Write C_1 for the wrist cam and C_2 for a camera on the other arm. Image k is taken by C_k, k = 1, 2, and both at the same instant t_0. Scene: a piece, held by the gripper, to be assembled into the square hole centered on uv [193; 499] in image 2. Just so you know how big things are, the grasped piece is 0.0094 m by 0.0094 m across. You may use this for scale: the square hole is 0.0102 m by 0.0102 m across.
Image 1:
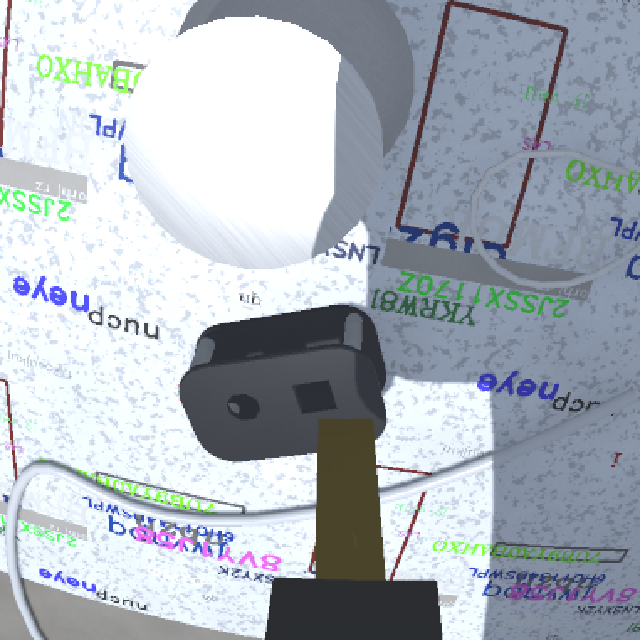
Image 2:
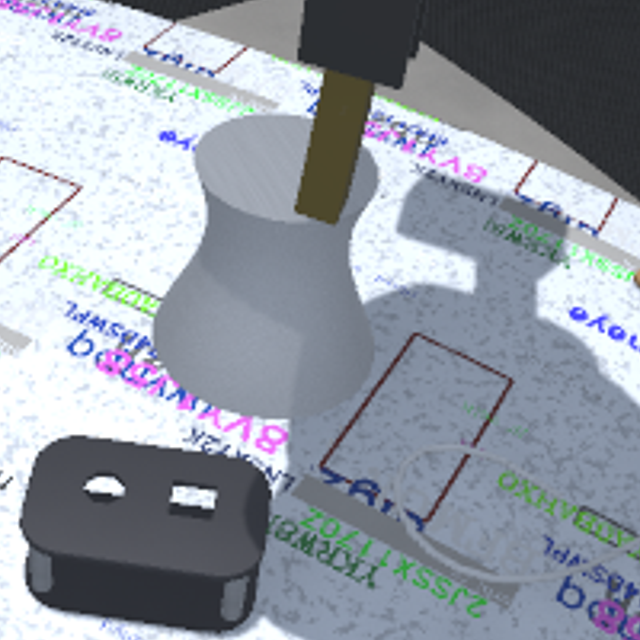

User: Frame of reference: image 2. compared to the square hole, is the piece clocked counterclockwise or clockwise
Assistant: clockwise
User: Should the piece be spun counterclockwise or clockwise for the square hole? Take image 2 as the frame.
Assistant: Counterclockwise
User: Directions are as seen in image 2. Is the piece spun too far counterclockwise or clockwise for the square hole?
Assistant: Clockwise
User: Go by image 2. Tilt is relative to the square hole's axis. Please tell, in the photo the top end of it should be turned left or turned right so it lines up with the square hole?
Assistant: left
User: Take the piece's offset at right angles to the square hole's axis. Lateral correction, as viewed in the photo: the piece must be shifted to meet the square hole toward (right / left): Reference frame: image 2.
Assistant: Left
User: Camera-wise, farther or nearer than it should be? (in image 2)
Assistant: Farther
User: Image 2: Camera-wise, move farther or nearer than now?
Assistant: Nearer
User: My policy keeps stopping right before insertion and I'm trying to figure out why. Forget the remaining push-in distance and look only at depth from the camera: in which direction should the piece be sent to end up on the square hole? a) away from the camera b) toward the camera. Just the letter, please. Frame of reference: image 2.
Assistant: b
